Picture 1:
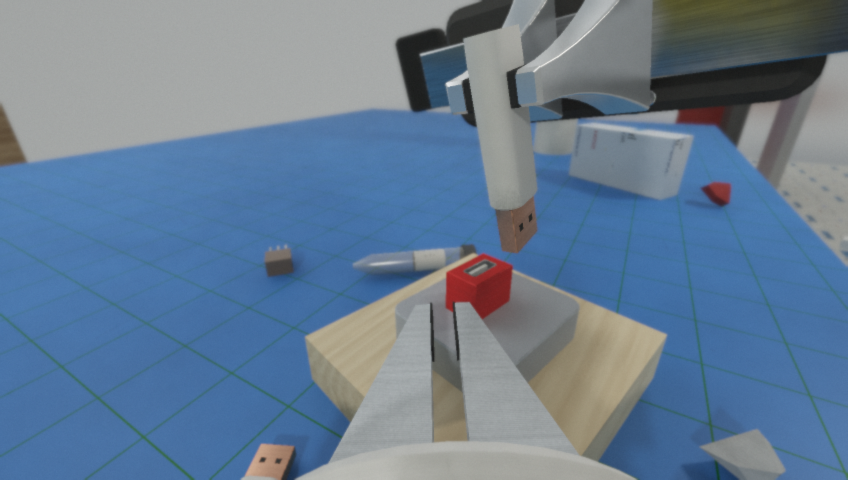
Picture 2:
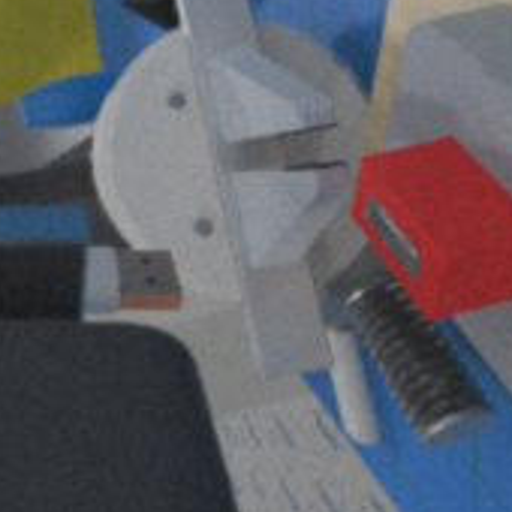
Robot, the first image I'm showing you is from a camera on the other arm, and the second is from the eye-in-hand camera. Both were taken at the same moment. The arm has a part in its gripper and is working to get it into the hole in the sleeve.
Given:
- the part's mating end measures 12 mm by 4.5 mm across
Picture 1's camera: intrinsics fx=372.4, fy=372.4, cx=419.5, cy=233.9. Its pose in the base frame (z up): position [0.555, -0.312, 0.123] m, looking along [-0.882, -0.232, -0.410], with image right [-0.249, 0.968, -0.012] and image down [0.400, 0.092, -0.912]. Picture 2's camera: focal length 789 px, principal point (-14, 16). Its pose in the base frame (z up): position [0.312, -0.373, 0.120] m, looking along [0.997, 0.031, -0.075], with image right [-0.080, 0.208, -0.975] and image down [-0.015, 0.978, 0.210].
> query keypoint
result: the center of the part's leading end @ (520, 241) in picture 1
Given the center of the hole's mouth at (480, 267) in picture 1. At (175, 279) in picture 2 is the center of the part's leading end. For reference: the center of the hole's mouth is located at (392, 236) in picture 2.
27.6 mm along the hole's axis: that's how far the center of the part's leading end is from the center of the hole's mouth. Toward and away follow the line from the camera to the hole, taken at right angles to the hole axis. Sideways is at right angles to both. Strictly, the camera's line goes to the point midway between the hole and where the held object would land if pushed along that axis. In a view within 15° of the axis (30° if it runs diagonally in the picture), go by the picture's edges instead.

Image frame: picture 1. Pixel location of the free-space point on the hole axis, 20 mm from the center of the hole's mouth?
(483, 218)
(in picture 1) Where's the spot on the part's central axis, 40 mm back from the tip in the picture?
(497, 77)
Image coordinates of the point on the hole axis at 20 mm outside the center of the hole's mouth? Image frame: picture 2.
(273, 265)
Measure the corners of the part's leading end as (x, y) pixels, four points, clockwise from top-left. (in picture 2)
(170, 249), (183, 294), (181, 311), (168, 266)
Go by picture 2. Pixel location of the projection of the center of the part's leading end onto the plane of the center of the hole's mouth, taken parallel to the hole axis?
(306, 247)
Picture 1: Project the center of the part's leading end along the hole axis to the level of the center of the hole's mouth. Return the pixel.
(510, 327)
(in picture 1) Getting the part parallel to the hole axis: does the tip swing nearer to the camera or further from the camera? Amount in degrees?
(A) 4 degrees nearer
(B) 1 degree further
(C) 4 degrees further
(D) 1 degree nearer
A
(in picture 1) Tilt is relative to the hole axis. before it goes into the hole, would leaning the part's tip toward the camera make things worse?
no
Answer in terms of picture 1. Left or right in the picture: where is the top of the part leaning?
Left
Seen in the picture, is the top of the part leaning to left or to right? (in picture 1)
left
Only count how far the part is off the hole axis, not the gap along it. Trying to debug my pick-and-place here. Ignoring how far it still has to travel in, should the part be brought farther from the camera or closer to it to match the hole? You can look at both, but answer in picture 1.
Farther
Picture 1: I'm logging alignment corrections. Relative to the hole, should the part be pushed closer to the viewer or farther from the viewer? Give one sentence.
It should be pushed farther from the viewer.
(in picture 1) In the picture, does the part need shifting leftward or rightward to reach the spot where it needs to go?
It needs shifting leftward.
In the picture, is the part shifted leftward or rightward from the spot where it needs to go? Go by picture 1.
It's shifted rightward.
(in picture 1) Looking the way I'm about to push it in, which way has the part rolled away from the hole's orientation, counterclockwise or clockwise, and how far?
Counterclockwise, 8°.
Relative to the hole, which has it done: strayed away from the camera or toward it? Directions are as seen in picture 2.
away
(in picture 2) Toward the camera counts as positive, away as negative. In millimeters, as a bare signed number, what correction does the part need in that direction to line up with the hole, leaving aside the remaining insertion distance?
35
